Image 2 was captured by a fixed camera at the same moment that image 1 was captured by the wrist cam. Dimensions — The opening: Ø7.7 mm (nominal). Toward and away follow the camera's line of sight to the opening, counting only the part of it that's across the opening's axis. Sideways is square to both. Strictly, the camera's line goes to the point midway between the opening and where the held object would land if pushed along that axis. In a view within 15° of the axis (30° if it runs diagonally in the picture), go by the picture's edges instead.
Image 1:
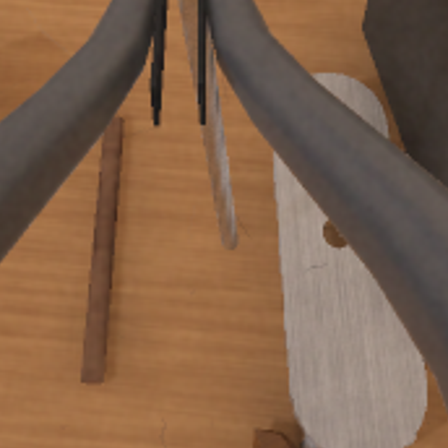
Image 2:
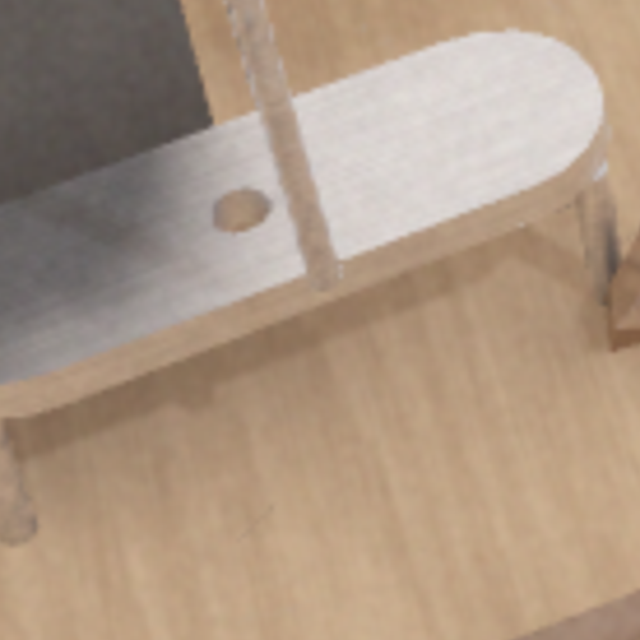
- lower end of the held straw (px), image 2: (325, 278)
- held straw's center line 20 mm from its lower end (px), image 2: (292, 166)
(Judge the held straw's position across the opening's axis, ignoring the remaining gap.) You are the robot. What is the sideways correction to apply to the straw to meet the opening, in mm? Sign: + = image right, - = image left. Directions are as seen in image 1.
+25.5 mm
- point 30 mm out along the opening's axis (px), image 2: (194, 38)
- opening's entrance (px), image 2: (240, 210)
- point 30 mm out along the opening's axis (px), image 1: (349, 190)
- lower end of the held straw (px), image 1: (229, 241)
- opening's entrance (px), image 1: (338, 232)
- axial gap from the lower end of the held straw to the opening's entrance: 10.4 mm
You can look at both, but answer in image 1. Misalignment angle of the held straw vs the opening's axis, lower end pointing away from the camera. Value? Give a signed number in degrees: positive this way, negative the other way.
-1
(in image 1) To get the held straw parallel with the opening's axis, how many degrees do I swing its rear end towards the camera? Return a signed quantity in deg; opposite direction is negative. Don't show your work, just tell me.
+1
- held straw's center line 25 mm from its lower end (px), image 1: (224, 203)
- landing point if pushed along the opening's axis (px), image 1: (230, 254)
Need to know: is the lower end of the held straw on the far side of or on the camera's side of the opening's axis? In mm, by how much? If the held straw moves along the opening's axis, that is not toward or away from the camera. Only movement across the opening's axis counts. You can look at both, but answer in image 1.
camera's side, 9.0 mm
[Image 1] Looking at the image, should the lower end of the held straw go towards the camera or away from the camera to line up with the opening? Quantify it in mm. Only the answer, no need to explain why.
away, 9.0 mm
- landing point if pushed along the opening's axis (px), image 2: (340, 337)
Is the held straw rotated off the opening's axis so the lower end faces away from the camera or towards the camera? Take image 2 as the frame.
away
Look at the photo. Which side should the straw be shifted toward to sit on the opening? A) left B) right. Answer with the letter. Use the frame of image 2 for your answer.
A
